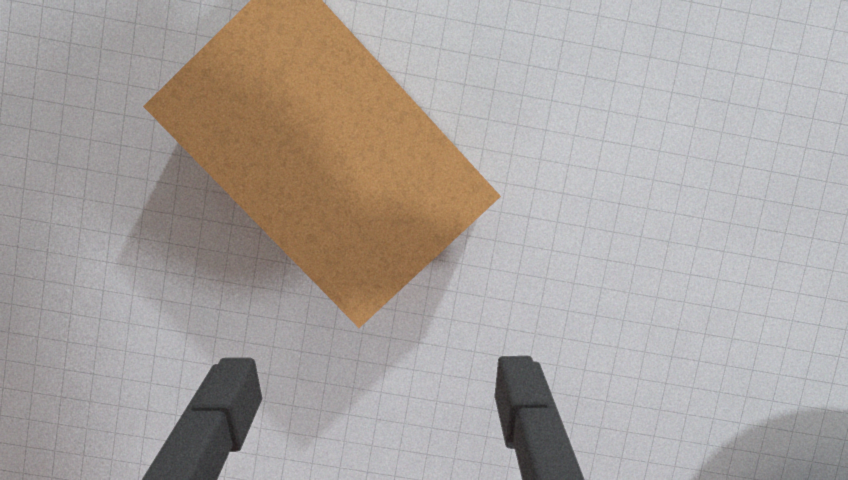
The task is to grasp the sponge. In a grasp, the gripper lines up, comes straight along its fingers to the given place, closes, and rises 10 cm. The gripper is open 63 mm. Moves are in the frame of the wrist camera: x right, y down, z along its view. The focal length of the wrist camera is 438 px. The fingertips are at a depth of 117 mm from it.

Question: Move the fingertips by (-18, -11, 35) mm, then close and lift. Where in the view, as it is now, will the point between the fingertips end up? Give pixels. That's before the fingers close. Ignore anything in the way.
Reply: (337, 314)

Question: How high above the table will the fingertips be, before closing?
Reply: 13 mm

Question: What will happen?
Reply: A finger catches its edge, and pushes it aside.

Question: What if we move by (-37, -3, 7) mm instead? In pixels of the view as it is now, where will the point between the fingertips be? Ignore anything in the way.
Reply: (251, 360)

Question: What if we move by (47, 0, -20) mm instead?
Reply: (579, 406)

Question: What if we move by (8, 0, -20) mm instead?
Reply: (402, 406)
